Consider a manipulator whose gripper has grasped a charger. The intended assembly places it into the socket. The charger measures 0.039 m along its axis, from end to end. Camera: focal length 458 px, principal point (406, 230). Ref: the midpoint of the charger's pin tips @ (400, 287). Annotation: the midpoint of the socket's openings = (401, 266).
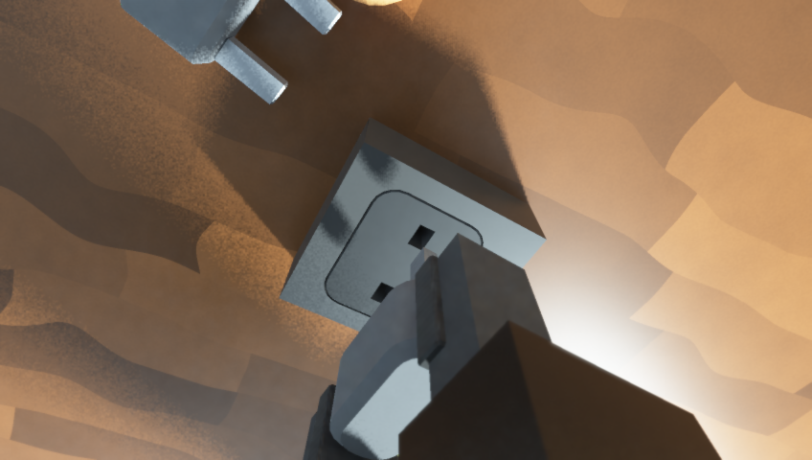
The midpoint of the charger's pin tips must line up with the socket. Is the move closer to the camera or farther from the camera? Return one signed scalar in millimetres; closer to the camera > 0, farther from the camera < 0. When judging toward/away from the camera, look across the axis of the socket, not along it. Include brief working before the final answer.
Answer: Leading end at (400, 287), socket at (401, 266)
Gap along the axis ≈ 9.3 mm
Pushed straight in, it lands at (401, 267)
Its miss has a component of 0.5 px farther from the camera
Scale that way ≈ 2.91 px/mm
Offset = 0.5 / 2.91 = 0.2 mm
So: 0.2

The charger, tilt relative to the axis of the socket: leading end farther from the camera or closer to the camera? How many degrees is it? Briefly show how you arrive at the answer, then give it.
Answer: If it were straight, the charger would be seen about 38° from end-on
It's seen about 38° from end-on
Its rear end leans 38 - 38 = 0°
So: 0°

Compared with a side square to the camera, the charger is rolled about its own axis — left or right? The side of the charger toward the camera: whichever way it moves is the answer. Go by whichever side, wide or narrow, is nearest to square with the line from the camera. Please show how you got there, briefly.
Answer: Across its leading end, its midline runs from (394, 284) to (407, 290)
Square to the camera, that would run from (393, 287) to (408, 287)
So it's rolled about 31° right
So: Right

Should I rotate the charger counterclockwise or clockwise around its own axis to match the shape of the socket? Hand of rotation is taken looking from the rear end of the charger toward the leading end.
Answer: Counterclockwise

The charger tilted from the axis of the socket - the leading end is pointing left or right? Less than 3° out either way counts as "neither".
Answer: neither
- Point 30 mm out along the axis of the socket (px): (400, 343)
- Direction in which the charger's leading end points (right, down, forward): [0.00, -0.51, 0.86]
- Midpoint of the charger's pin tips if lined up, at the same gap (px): (401, 287)
